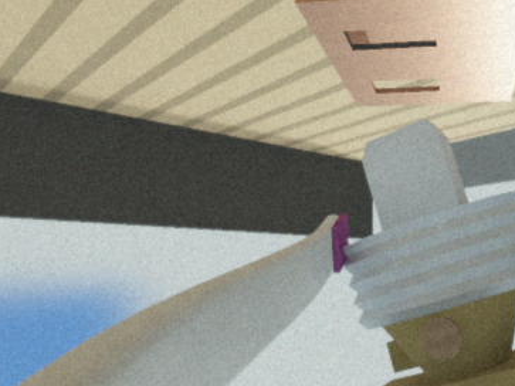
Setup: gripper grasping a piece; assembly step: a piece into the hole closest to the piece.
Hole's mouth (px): [391, 39]
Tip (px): [400, 133]
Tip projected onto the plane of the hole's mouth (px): [399, 36]
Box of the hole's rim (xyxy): [343, 26, 437, 50]

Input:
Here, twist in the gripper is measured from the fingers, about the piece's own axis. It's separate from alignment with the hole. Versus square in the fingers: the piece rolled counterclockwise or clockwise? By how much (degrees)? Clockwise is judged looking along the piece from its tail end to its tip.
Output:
Counterclockwise, 18 degrees
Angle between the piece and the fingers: 70 degrees

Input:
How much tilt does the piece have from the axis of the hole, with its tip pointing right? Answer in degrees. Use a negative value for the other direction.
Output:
-16

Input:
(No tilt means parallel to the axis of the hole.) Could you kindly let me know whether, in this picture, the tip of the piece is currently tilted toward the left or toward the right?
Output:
The tip is tilted toward the left.
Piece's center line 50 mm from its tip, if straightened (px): [402, 318]
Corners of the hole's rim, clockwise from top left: [343, 31], [434, 26], [437, 46], [352, 50]

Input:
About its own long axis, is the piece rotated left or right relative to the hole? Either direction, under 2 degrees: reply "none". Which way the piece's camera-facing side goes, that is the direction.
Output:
Left
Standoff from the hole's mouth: 28.4 mm

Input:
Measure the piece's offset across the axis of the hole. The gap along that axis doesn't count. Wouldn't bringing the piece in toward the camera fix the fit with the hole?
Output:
No

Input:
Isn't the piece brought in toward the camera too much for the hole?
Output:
Yes

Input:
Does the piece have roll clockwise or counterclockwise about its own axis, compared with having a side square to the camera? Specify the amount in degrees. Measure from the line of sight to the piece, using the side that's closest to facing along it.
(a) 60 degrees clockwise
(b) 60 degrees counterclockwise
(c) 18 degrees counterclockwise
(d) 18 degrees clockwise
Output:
c
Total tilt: 16 degrees
